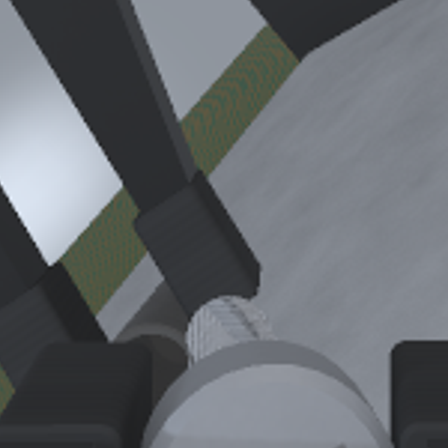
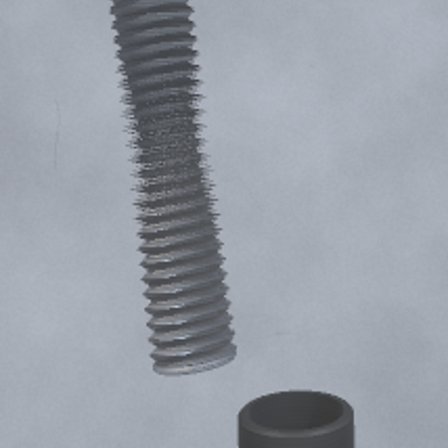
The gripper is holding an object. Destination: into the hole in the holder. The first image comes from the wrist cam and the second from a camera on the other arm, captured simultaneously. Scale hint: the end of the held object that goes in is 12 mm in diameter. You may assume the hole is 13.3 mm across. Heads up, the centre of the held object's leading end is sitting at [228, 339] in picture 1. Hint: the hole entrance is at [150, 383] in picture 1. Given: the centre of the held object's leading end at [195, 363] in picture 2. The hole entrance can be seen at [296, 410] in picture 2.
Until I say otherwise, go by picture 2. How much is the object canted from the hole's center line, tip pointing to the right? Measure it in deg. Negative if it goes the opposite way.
6

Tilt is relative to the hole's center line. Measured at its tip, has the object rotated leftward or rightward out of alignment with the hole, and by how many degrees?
Rightward, 6°

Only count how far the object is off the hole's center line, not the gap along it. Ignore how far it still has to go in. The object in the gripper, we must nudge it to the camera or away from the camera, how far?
To the camera, 1.7 mm.

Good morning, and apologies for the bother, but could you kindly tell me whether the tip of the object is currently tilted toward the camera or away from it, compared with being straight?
Toward

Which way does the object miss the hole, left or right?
left
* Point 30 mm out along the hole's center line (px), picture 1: [113, 443]
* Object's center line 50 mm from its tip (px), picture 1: [252, 435]
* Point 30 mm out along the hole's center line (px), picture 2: [292, 193]
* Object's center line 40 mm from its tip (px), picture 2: [160, 75]
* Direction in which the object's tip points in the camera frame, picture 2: [0.13, 0.99, -0.05]
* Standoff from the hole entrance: 6.7 mm
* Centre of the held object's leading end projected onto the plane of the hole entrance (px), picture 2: [196, 411]
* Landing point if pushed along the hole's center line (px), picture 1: [232, 329]
